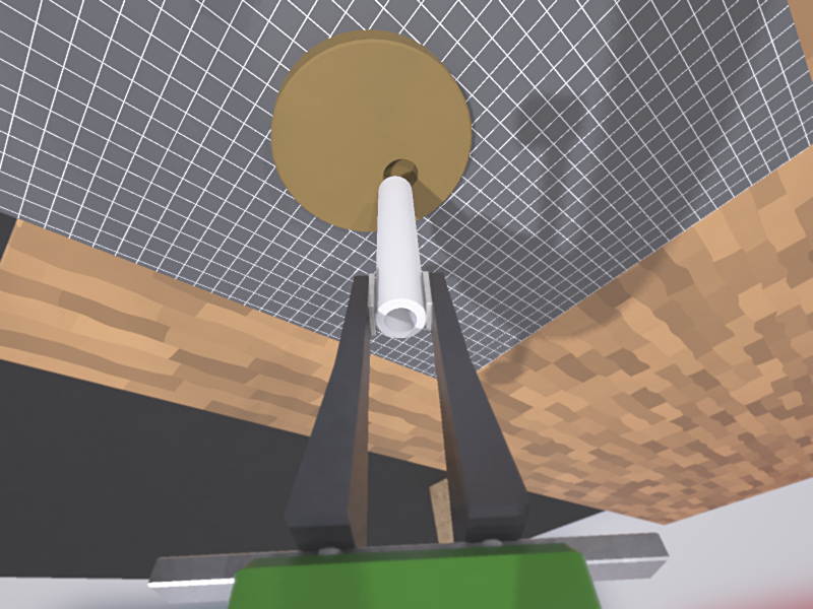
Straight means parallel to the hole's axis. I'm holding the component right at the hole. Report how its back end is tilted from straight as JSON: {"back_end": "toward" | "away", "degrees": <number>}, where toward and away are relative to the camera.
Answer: {"back_end": "toward", "degrees": 9}

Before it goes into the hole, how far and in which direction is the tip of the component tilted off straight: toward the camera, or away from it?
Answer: 9° away from the camera

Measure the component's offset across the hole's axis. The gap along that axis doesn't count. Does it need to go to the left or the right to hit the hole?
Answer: right

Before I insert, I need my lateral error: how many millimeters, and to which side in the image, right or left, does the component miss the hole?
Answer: 6.0 mm, left

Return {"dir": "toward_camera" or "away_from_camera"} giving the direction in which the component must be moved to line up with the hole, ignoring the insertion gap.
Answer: {"dir": "away_from_camera"}

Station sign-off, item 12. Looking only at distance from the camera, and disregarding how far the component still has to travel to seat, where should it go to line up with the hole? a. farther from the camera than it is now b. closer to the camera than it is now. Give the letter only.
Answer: a

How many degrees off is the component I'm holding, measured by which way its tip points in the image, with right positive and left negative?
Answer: 4°
